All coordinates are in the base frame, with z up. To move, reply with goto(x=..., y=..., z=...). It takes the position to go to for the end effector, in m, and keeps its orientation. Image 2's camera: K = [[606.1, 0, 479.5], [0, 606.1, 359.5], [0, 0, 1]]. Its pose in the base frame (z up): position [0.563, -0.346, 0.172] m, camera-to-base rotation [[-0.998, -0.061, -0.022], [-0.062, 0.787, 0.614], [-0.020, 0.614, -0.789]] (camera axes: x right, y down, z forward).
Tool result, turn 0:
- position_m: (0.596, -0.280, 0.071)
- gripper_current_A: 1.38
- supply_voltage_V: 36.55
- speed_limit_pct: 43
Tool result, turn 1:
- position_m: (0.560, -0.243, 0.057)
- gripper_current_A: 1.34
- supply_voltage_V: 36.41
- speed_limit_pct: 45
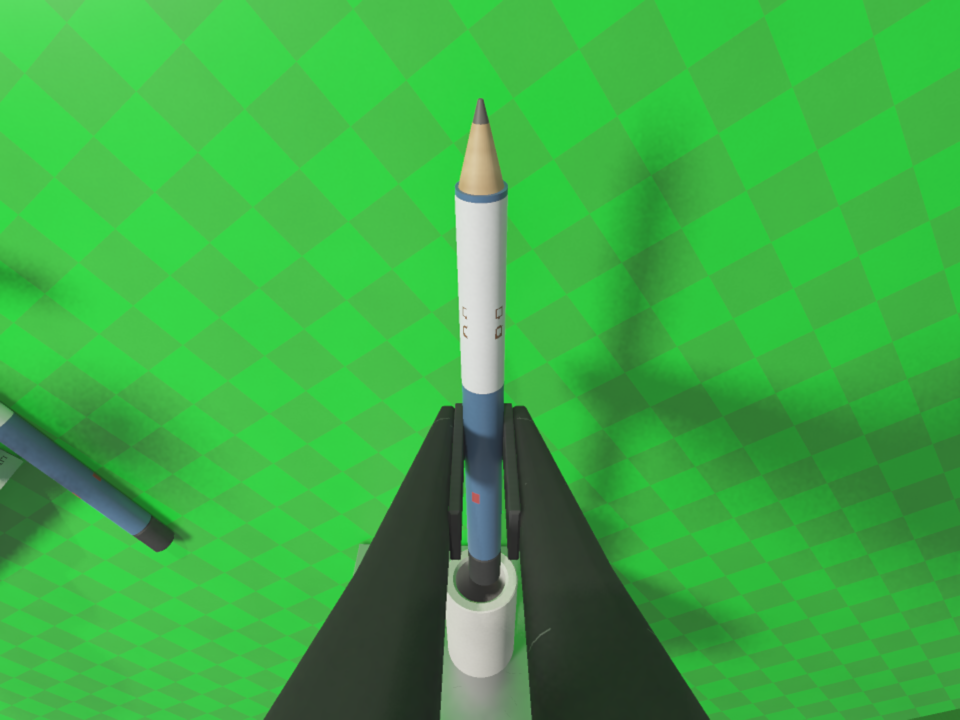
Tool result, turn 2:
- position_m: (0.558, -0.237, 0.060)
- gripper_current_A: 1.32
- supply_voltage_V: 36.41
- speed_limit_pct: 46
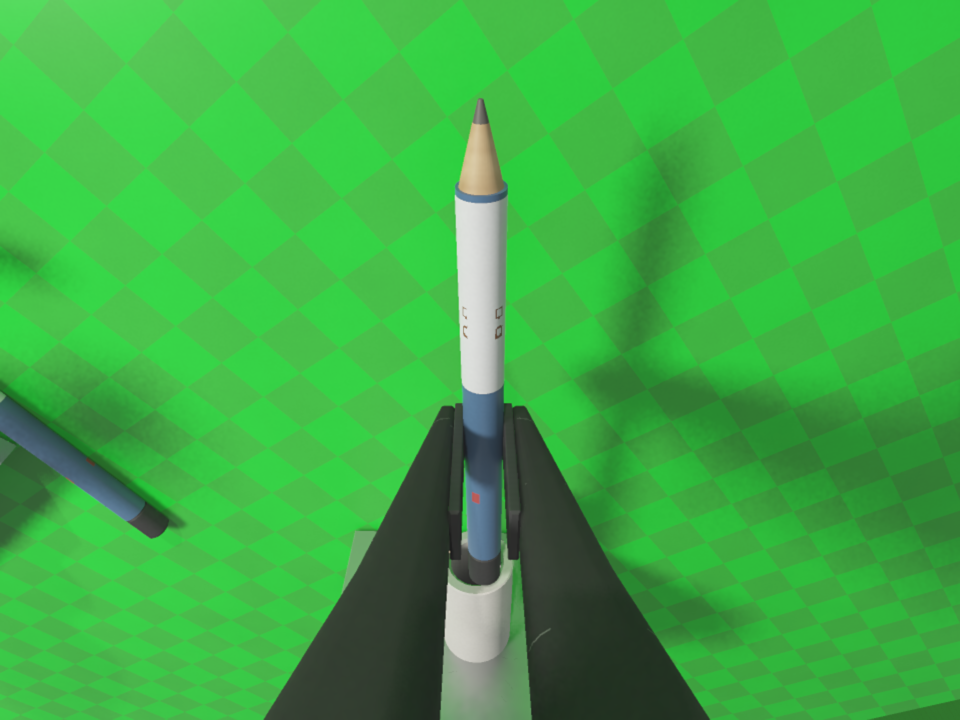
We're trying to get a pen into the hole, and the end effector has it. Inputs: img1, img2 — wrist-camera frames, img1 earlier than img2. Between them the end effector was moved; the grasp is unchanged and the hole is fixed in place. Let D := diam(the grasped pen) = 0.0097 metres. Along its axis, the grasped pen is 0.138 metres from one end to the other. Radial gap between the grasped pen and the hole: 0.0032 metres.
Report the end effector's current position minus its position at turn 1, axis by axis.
(-0.002, 0.006, 0.003)

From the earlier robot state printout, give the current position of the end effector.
(0.558, -0.237, 0.060)

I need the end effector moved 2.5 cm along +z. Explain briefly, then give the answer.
Now at (0.558, -0.237, 0.060)
Move by (0.000, 0.000, 0.025)
x: 0.558 + 0.000 = 0.558
y: -0.237 + 0.000 = -0.237
z: 0.060 + 0.025 = 0.085
Answer: goto(x=0.558, y=-0.237, z=0.085)
